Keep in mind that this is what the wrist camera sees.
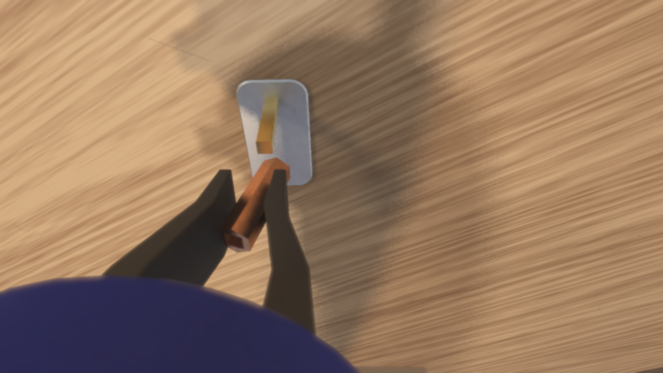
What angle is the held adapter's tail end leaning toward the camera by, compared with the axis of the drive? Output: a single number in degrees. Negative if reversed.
-5
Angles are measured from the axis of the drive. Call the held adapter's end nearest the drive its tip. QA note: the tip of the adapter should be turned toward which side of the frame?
Left
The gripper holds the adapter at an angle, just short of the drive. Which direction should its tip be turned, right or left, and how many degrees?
Left, 17 degrees
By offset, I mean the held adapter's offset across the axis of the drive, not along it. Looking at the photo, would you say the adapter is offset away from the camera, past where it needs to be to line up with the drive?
Yes
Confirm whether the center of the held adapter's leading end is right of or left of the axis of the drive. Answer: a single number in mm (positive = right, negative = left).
7
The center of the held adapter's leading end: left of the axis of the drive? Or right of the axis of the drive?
Right
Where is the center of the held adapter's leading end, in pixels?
(277, 168)
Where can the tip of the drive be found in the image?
(264, 147)
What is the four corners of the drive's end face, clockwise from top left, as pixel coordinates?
(255, 141), (271, 141), (273, 153), (257, 154)
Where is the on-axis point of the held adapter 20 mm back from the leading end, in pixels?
(258, 201)
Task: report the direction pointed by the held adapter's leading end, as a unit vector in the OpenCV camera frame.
[0.28, -0.66, 0.70]
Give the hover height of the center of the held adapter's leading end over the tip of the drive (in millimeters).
2
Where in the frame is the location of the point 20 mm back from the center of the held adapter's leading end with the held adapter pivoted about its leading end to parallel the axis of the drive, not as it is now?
(273, 202)
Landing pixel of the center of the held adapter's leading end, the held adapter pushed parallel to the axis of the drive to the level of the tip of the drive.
(277, 165)
